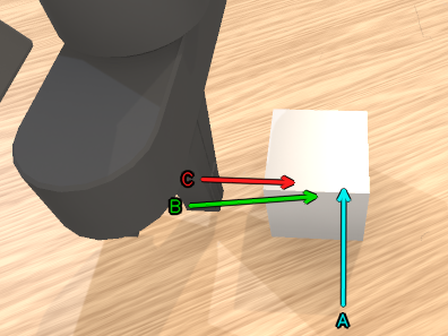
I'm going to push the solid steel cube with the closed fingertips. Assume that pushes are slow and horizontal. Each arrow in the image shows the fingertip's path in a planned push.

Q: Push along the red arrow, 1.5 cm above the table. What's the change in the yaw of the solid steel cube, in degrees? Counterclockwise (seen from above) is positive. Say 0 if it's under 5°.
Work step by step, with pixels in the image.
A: The push goes from (202, 179) to (292, 182).
In the image, it goes mostly right.
The center of mass is at (318, 175). Projected to the push's height, it's at (318, 183).
The push's line passes through the center of mass.
Pushing right, through the center of mass, slides it with almost no turn.
Answer: 0
